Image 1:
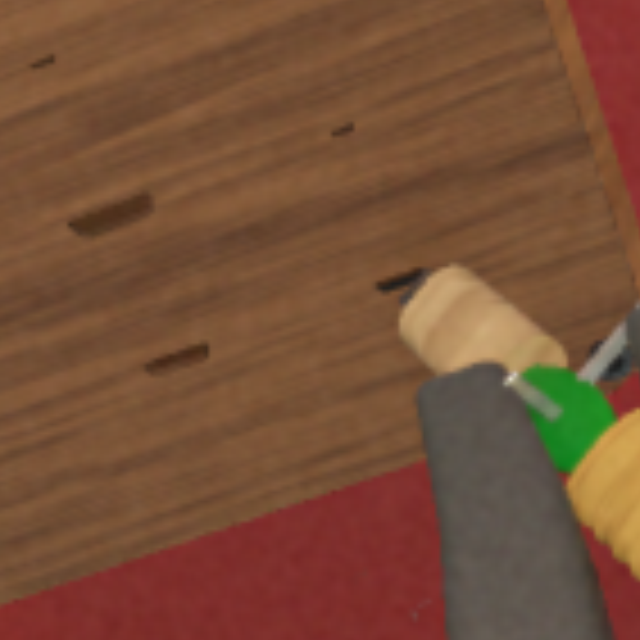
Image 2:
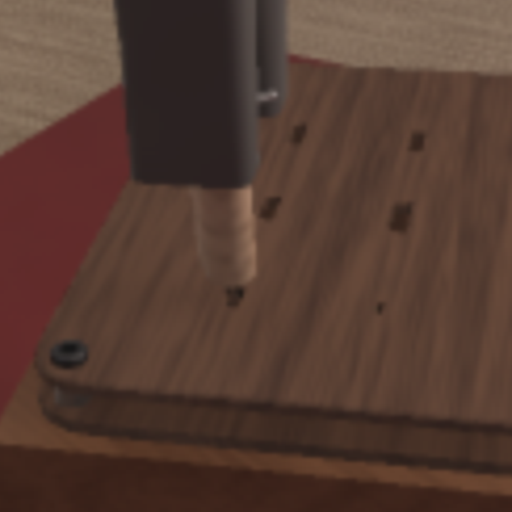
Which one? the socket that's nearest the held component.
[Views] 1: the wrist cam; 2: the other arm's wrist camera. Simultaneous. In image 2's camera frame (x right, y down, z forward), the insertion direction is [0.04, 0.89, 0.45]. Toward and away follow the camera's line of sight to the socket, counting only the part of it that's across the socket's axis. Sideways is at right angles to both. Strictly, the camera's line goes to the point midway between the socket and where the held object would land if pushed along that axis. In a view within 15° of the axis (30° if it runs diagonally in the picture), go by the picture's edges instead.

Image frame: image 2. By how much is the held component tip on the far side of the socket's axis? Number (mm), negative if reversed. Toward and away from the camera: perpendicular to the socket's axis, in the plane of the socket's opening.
-1
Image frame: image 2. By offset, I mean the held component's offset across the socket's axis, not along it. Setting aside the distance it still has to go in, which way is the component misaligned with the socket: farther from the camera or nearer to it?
Nearer
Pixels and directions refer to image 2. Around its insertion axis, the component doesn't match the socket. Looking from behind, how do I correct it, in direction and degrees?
Clockwise by 26.7°
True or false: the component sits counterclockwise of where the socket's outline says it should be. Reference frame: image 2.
True.
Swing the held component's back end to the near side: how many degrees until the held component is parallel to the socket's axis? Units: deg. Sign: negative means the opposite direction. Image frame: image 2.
-13.5
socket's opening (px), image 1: (400, 280)
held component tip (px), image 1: (415, 286)
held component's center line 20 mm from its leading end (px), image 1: (501, 364)
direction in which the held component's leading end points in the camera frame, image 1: [-0.22, -0.26, 0.94]
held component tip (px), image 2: (230, 293)
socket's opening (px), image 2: (236, 296)
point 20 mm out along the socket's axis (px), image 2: (232, 167)
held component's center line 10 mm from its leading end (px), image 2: (225, 239)
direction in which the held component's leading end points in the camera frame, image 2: [0.08, 0.76, 0.64]
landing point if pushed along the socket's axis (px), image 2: (230, 301)
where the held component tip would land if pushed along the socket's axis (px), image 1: (413, 281)
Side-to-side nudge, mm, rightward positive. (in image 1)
-1 mm
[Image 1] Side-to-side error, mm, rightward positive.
1 mm
